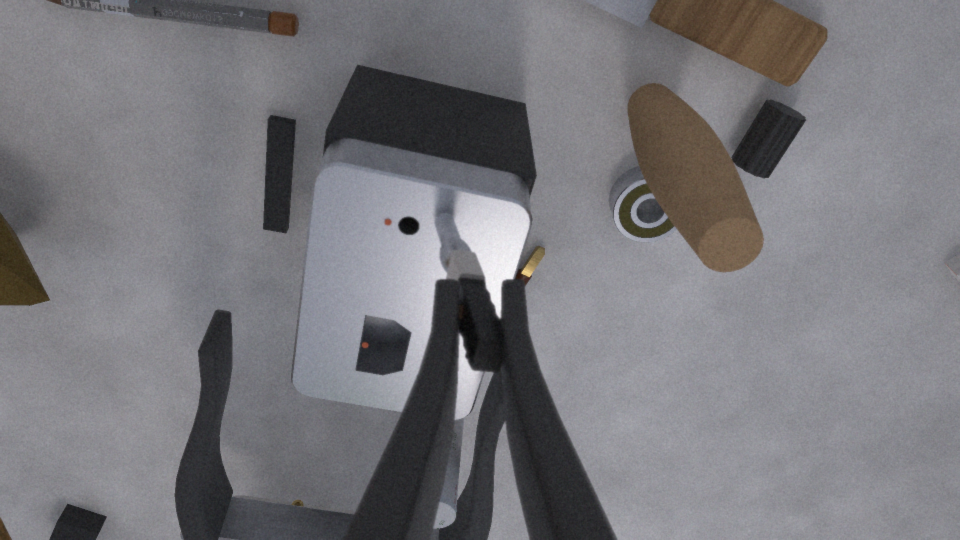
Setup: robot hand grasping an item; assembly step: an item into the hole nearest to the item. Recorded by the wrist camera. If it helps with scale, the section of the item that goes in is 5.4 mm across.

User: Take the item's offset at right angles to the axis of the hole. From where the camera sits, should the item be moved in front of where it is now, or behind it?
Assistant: behind
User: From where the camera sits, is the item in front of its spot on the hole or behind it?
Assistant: in front
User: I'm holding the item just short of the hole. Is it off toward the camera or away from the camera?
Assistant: It's off toward the camera.
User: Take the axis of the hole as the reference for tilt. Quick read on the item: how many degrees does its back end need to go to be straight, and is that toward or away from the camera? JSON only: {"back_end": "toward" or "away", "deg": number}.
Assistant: {"back_end": "away", "deg": 7}
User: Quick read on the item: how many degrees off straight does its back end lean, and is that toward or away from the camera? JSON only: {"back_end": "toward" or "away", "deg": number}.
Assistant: {"back_end": "toward", "deg": 7}
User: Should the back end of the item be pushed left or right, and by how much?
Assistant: Left, 9°
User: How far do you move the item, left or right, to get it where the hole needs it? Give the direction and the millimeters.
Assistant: 9.3 mm left
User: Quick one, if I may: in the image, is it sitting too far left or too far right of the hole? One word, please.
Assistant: right
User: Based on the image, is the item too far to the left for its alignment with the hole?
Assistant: No
